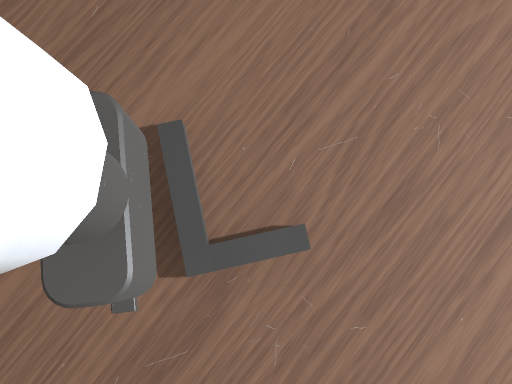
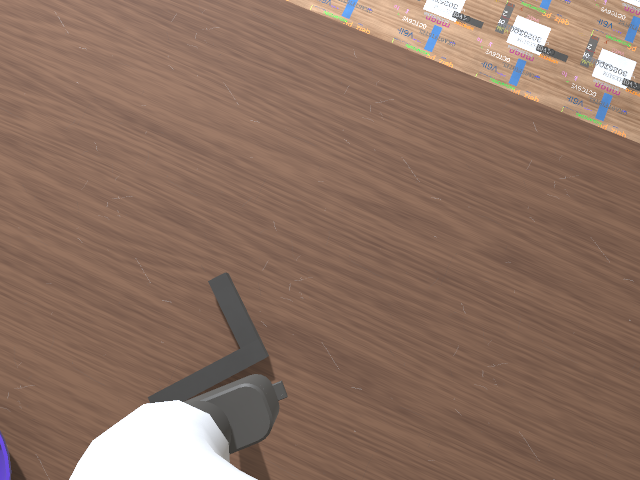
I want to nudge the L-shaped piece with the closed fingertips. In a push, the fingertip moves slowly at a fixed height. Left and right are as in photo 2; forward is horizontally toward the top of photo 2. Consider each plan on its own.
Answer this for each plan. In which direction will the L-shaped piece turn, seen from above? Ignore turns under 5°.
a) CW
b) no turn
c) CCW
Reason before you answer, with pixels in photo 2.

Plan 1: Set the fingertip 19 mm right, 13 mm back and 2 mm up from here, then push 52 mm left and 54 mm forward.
Center of mass: (219, 350)
Path: (256, 412) to (202, 353)
Looking along the push, its line passes 12 mm left of the center of mass.
Pushing on the left turns it clockwise.
Answer: a

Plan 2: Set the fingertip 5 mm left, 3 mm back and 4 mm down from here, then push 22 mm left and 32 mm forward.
Center of mass: (219, 350)
Path: (231, 400) to (209, 365)
Looking along the push, its line passes 16 mm left of the center of mass.
Pushing on the left turns it clockwise.
Answer: a

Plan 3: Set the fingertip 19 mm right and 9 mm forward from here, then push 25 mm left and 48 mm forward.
Center of mass: (219, 350)
Path: (256, 387) to (231, 335)
Looking along the push, its line passes 17 mm right of the center of mass.
Pushing on the right turns it counterclockwise.
Answer: c

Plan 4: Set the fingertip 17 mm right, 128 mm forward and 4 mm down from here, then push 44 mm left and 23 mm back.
Center of mass: (219, 350)
Path: (256, 261) to (211, 284)
Looking along the push, its line passes 60 mm right of the center of mass.
Pushing on the right turns it counterclockwise.
Answer: c

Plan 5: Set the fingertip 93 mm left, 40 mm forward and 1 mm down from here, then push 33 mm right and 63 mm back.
Center of mass: (219, 350)
Path: (139, 354) to (170, 423)
Looking along the push, its line passes 69 mm right of the center of mass.
Pushing on the right turns it counterclockwise.
Answer: c
